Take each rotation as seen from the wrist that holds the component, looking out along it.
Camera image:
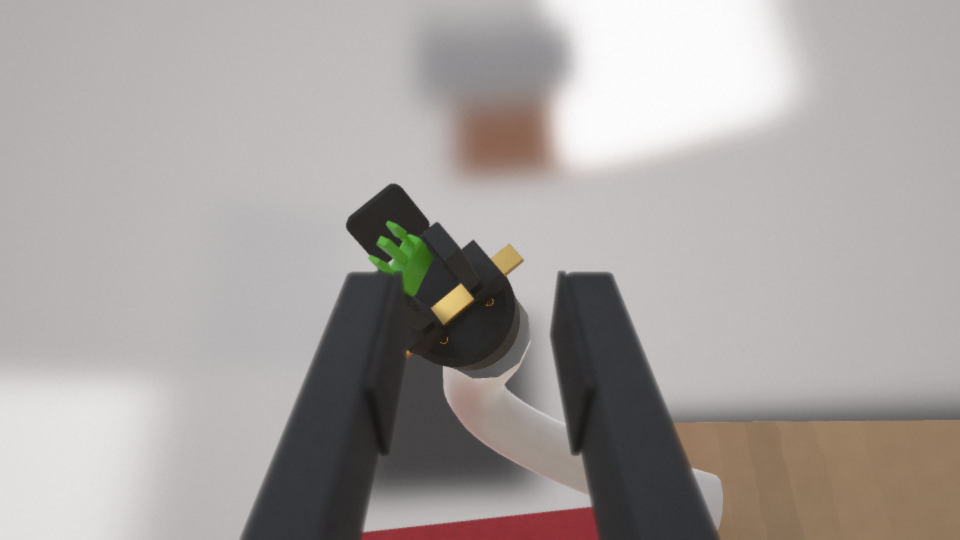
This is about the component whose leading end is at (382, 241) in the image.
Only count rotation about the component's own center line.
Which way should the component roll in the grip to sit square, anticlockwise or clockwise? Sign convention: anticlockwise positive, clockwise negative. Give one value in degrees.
26.4
